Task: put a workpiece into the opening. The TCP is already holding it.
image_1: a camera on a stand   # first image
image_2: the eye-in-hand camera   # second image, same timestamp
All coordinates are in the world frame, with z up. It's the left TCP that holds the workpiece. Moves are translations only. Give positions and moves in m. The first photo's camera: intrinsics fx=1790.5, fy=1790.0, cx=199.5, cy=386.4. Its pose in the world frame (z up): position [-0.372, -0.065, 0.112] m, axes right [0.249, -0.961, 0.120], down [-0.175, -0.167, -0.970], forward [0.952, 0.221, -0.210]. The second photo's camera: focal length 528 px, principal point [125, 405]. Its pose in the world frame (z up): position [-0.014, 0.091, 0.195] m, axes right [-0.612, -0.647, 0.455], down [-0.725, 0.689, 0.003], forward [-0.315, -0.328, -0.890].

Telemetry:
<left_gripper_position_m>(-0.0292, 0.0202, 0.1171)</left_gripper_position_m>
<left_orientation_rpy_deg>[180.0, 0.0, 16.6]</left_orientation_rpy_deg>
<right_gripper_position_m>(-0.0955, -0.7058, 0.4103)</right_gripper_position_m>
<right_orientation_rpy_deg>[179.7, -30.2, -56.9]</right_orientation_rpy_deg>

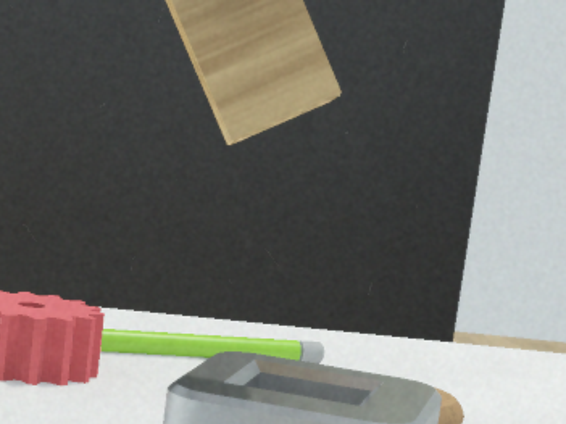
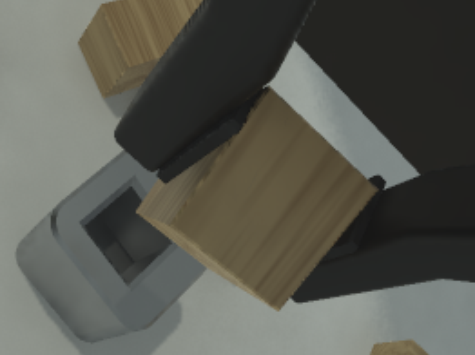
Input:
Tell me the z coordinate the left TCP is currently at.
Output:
0.1171 m
